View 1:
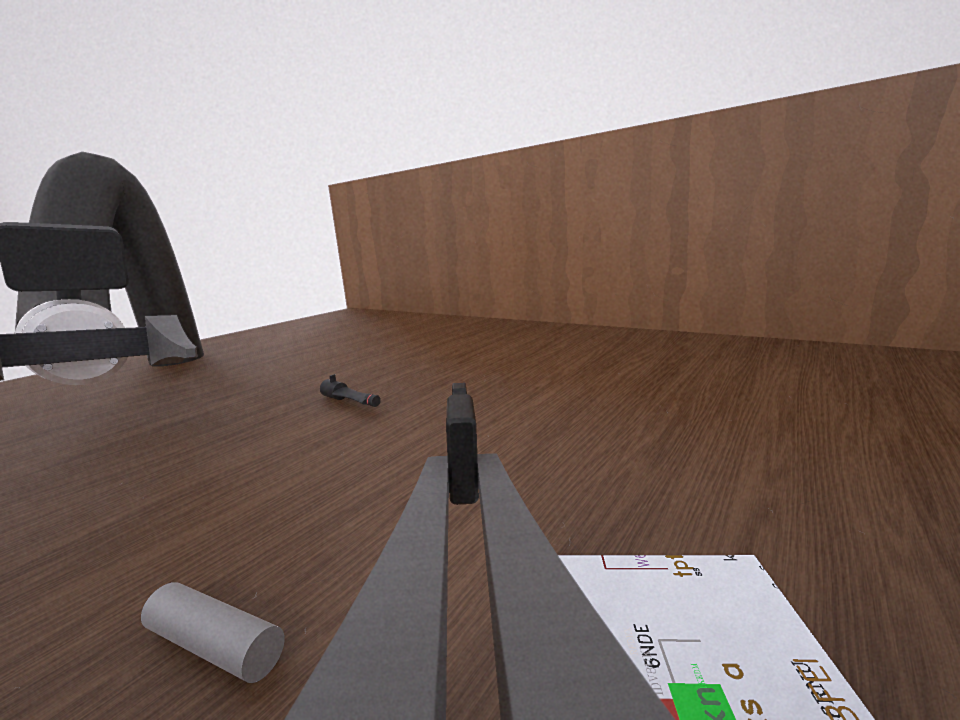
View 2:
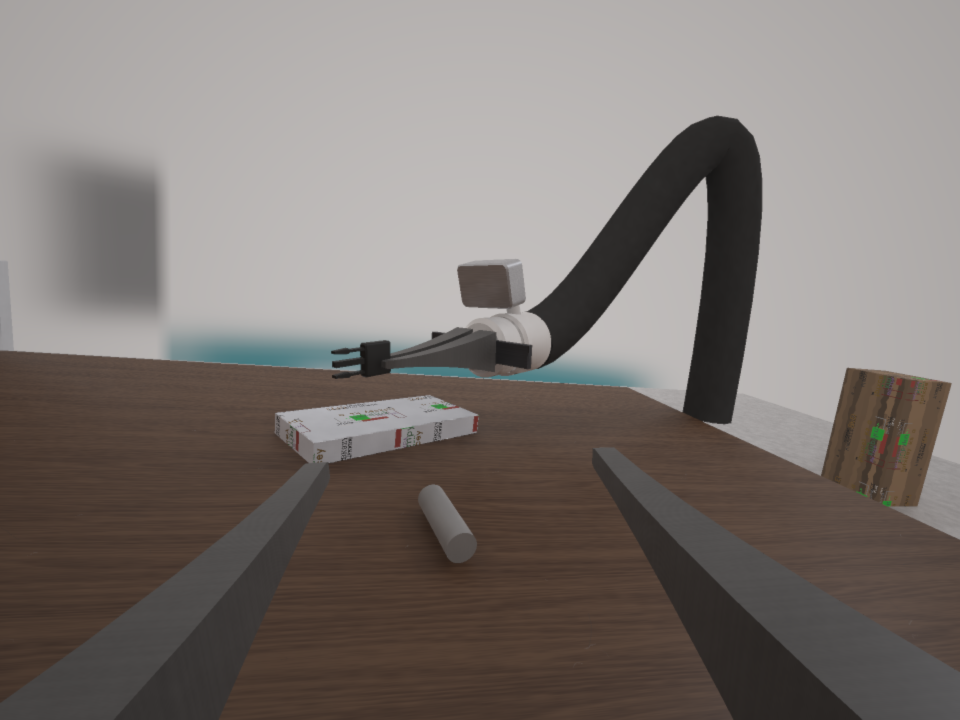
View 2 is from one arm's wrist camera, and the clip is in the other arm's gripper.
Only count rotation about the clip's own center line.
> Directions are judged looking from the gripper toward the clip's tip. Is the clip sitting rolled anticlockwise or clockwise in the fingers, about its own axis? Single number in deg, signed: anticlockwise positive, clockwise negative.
0

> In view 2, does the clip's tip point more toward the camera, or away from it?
toward

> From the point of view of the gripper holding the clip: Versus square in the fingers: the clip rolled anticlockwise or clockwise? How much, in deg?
0°
